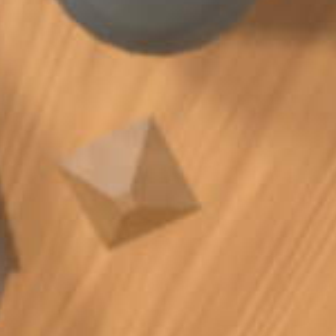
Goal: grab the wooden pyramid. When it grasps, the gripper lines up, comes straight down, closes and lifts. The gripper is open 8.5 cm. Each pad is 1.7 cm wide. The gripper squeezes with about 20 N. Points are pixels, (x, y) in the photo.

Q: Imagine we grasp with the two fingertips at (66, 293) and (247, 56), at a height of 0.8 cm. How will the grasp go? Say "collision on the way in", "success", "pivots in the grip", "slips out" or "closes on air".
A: slips out
